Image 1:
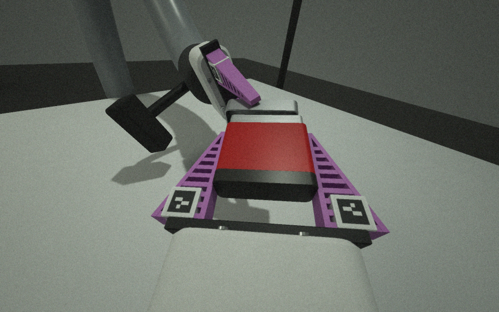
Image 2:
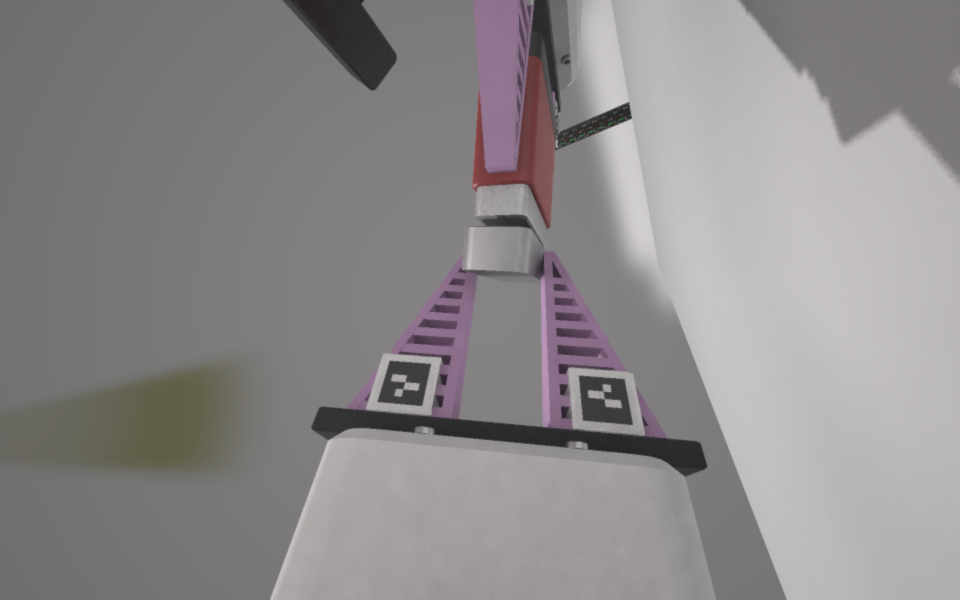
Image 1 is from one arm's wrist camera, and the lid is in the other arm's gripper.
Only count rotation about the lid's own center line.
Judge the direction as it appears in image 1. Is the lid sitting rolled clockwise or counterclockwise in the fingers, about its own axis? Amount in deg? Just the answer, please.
12.9° clockwise

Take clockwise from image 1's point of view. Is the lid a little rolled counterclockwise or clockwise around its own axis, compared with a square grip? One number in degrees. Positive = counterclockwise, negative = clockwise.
-12.9

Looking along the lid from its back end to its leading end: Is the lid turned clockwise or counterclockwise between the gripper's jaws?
Counterclockwise
